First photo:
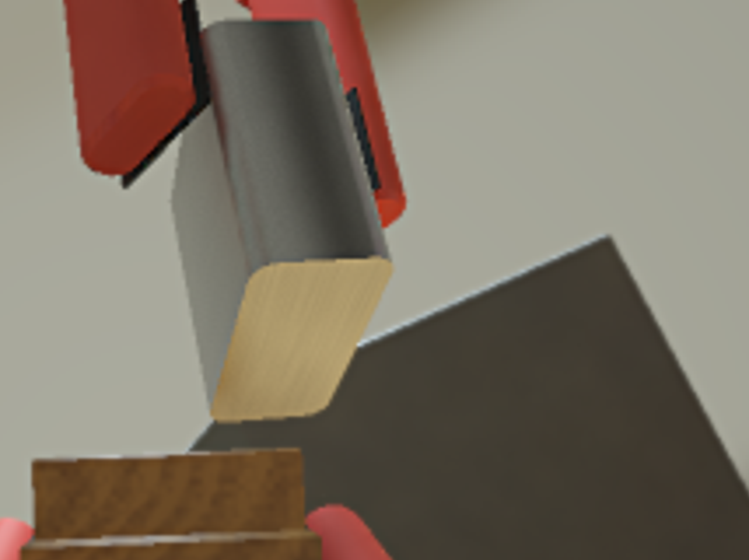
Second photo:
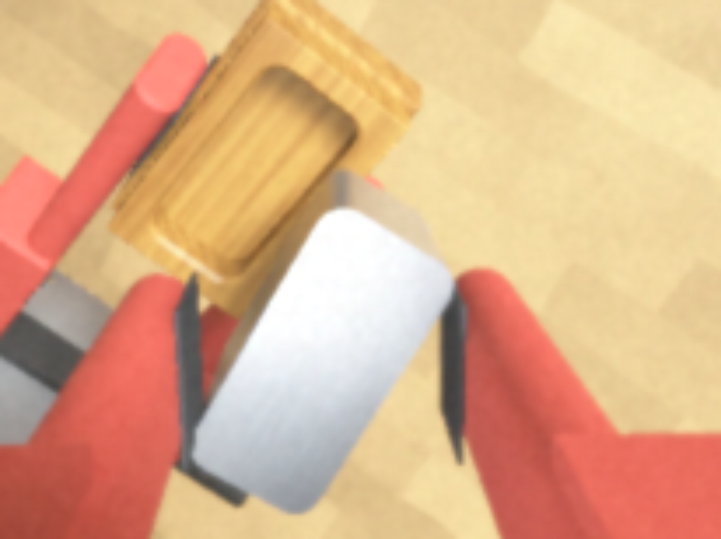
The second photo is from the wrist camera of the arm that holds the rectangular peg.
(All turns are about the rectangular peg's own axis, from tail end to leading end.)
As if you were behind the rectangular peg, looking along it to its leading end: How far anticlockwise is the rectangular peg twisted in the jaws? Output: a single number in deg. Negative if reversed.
-31.5
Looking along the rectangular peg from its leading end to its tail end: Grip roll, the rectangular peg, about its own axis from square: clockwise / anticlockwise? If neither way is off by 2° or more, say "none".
anticlockwise
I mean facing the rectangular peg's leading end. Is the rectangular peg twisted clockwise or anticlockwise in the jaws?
anticlockwise
